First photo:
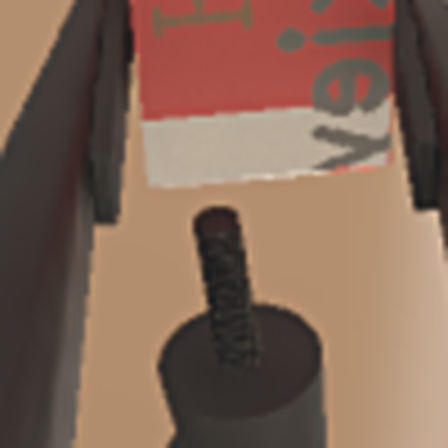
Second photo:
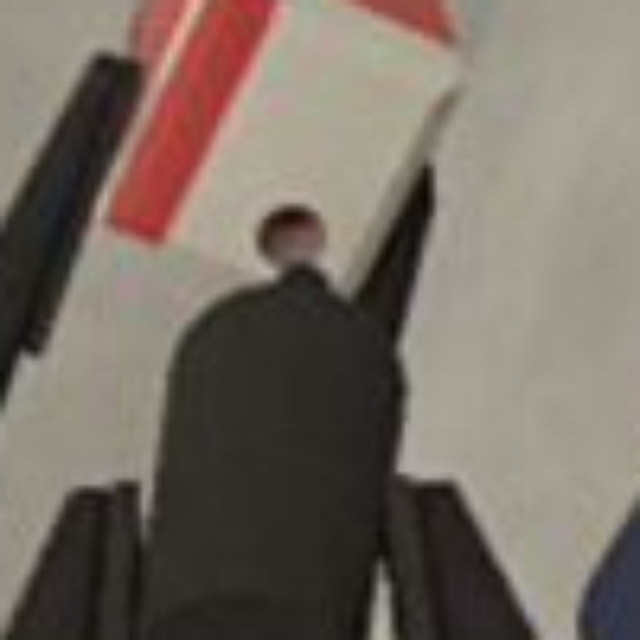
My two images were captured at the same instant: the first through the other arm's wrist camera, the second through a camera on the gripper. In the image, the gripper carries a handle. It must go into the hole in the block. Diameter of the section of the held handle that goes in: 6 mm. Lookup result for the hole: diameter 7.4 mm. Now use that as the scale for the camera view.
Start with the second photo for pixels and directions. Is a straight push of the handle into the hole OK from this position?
No. Tilt the handle's rear end 4.9° right, pivoting on its leading end. Move the handle 0.8 mm left and 1.7 mm closer to the camera. Then slide it straight in.
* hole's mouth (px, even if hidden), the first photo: [224, 154]
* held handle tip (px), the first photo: [215, 219]
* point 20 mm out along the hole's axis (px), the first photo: [231, 278]
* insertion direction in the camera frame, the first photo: [-0.03, -0.84, -0.54]
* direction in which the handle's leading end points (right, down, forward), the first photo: [-0.11, -0.85, -0.52]
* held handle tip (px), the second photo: [302, 287]
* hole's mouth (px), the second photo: [291, 238]
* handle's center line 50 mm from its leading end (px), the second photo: [265, 538]
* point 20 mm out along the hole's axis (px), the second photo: [296, 318]
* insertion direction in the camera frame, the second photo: [-0.04, -0.49, 0.87]
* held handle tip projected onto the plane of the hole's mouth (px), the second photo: [299, 252]
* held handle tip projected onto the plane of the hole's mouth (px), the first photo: [212, 161]
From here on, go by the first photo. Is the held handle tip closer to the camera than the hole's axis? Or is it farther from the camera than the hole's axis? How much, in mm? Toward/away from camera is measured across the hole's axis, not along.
closer, 1.2 mm
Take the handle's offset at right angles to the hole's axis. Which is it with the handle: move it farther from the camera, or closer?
Move it farther from the camera, 1.2 mm.
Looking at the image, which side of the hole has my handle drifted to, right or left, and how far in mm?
Left, 1.4 mm
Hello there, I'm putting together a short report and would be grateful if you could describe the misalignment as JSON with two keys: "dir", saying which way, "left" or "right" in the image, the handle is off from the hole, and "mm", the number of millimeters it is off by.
{"dir": "left", "mm": 1.4}
